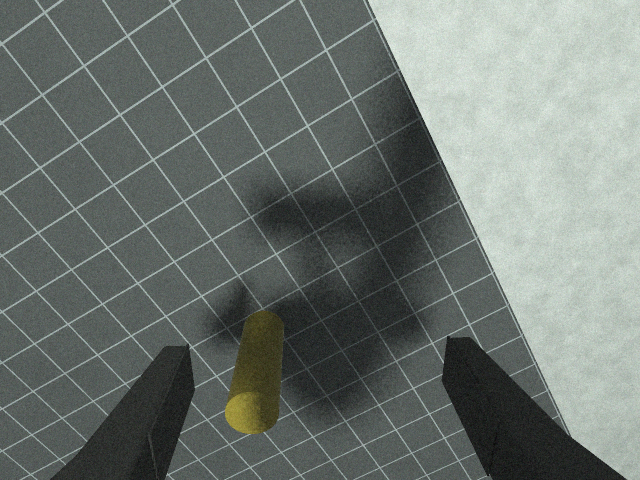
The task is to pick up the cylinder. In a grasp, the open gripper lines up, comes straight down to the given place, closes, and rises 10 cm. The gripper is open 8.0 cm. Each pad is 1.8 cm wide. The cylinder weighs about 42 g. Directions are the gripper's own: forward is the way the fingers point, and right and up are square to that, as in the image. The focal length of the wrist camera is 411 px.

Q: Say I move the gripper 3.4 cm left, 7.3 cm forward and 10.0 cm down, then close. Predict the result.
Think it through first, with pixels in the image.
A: Open fingertips: [182, 431] and [324, 426]
Their height above the table: 6.3 cm
Way in: clear.
Between the pads: nothing. They close 0.3 cm to the side of it.
Answer: The fingers miss it, and close on air.

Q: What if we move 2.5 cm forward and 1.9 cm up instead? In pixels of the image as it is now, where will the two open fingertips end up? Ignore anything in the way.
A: [203, 278] and [427, 273]

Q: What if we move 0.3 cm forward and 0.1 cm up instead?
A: [194, 358] and [440, 350]

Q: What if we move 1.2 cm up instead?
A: [187, 334] and [448, 326]

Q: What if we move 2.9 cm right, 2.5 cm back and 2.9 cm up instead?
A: [277, 331] and [608, 321]

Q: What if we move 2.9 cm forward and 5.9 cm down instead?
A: [224, 436] and [407, 429]

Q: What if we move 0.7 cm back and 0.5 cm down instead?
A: [188, 397] and [450, 388]

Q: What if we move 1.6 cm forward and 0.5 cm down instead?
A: [204, 348] and [427, 341]
